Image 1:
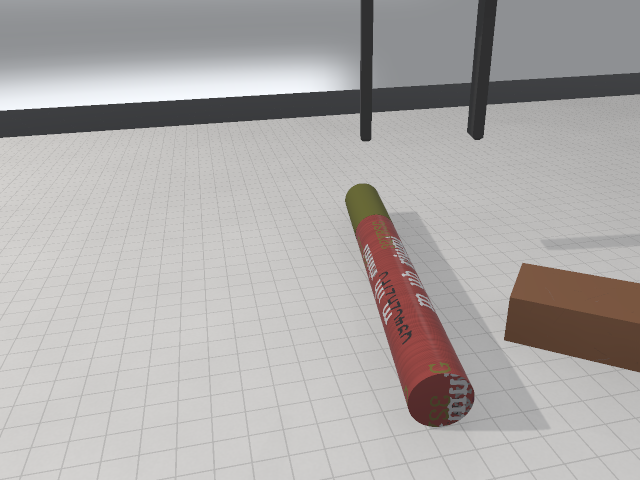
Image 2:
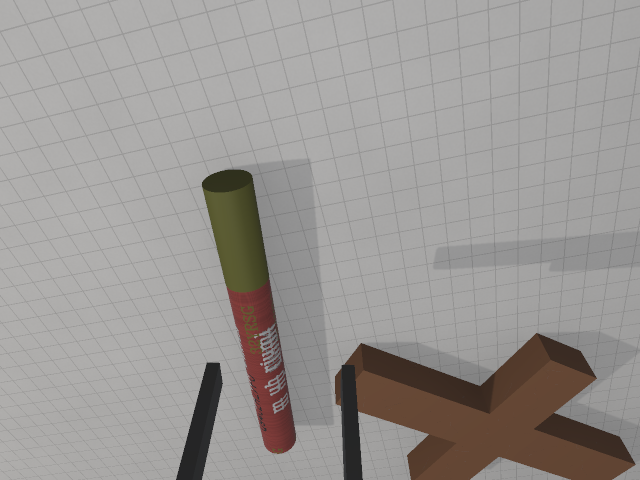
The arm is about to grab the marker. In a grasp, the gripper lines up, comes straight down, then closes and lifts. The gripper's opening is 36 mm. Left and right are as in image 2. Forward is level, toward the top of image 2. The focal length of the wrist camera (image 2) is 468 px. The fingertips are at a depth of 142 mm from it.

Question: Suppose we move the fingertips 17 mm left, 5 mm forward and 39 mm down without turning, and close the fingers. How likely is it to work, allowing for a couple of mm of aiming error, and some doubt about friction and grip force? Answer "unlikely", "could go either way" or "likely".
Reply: could go either way

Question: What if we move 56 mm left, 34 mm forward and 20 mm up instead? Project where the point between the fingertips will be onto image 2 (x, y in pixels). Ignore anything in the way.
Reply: (21, 338)

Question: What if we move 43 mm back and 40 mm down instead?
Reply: (293, 365)

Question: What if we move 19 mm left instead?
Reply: (217, 371)

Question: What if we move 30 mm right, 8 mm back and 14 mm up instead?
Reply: (383, 429)
